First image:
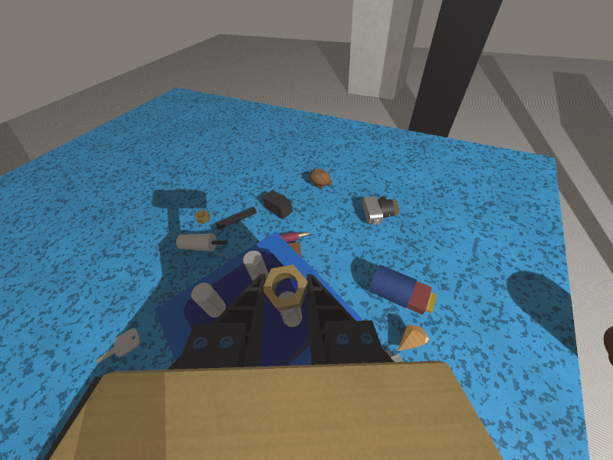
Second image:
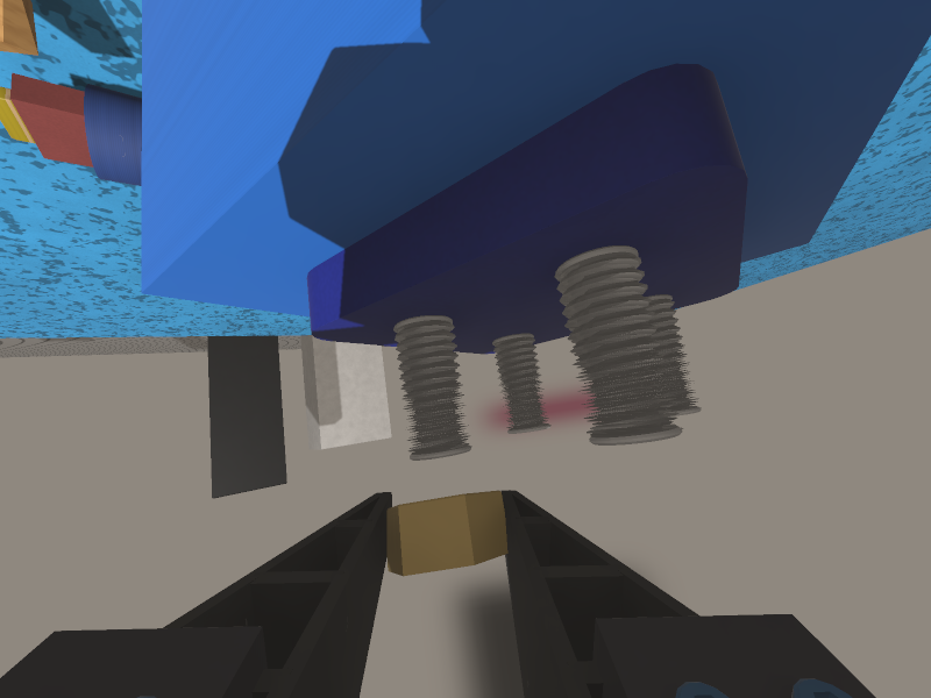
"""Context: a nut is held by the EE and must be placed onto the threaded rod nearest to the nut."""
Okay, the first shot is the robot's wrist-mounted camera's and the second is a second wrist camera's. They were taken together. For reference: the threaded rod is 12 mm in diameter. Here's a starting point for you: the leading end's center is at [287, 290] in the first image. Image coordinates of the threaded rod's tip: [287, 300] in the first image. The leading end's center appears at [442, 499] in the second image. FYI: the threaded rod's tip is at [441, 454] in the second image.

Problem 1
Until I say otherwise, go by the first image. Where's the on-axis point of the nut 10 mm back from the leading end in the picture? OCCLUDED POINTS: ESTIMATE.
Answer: [284, 285]

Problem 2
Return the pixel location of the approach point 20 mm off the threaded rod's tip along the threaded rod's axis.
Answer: [282, 283]

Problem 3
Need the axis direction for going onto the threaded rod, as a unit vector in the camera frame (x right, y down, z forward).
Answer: [0.07, 0.63, 0.77]

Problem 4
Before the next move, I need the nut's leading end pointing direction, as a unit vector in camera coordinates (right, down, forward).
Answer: [0.06, 0.44, 0.90]

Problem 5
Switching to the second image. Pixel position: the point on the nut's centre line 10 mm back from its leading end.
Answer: [449, 560]

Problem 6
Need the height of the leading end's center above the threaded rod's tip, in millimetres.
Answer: 8.2

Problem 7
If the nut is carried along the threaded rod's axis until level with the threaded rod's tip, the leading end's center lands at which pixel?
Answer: [436, 454]

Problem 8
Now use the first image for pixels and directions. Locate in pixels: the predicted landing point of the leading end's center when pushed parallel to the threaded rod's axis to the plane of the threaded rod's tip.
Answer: [289, 296]

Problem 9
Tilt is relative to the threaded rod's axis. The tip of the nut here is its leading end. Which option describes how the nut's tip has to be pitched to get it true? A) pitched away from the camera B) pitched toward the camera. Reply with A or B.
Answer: B

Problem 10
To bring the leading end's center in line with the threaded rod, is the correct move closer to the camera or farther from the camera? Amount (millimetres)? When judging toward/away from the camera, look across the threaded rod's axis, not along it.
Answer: 1.9 mm closer

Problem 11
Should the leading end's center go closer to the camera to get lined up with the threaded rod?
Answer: yes

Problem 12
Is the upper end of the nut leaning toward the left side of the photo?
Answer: Yes

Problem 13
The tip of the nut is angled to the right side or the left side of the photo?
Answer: It is angled to the right side.
